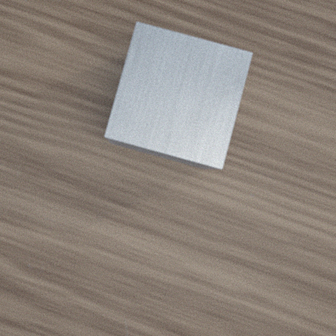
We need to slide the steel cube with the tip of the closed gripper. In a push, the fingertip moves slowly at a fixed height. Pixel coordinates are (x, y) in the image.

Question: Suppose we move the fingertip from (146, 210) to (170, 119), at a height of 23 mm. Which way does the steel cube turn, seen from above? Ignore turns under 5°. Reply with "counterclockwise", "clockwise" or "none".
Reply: none
